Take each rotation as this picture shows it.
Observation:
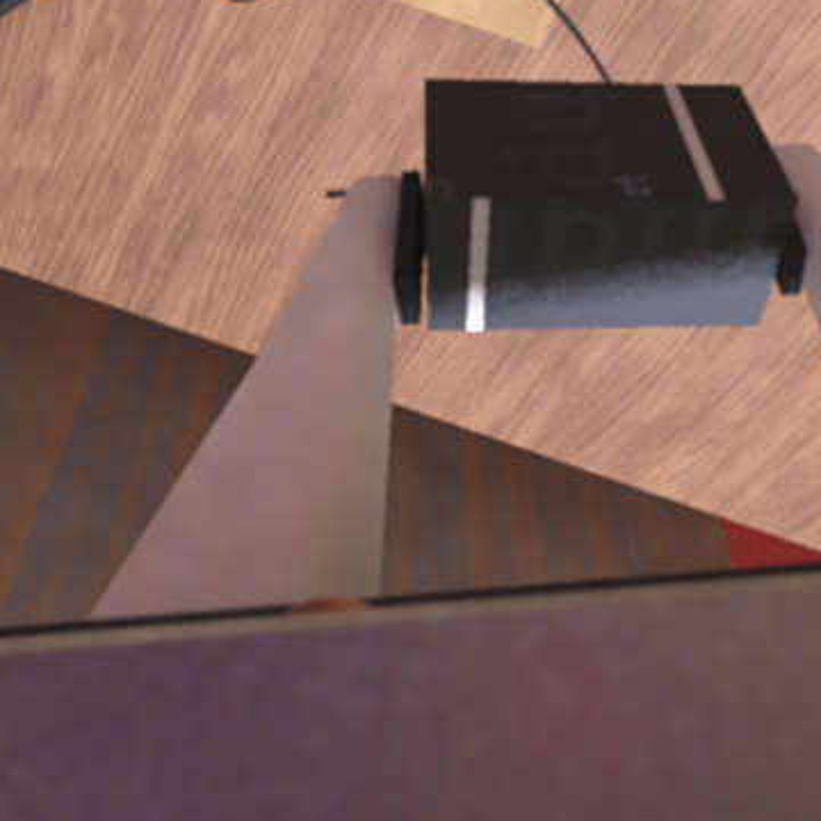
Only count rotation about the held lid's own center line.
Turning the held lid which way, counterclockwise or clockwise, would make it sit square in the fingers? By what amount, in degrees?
7.8° counterclockwise
